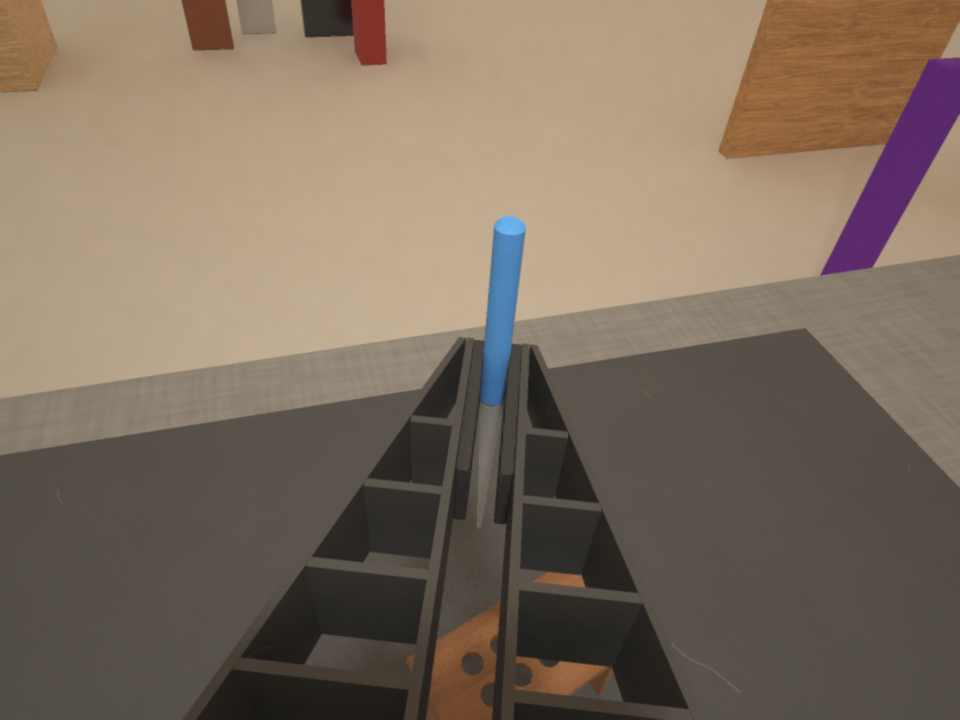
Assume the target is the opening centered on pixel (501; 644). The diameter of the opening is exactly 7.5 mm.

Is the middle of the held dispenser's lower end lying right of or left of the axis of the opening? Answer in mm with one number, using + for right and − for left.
-11.6
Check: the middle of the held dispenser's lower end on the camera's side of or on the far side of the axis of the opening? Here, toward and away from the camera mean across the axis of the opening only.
Far side
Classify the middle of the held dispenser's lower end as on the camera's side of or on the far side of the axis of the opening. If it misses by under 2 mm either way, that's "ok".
Far side
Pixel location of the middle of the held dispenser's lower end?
(478, 526)
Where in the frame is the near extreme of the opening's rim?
(499, 656)
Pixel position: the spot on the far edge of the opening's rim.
(502, 633)
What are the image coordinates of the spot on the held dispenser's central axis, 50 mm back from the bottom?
(492, 400)
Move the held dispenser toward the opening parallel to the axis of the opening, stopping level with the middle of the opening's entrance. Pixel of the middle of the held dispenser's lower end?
(468, 629)
